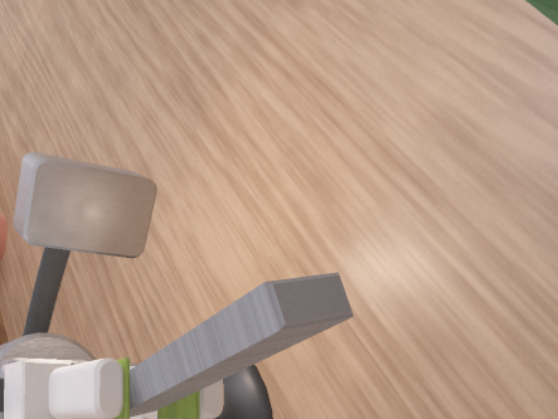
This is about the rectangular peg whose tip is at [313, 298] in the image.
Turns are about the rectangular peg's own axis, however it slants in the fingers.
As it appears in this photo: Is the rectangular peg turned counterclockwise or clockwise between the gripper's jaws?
counterclockwise

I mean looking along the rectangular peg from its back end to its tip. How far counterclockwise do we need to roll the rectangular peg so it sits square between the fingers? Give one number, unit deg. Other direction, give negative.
12

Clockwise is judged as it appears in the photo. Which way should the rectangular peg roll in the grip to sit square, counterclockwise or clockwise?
clockwise

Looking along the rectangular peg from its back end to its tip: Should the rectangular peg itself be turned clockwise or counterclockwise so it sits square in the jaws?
counterclockwise
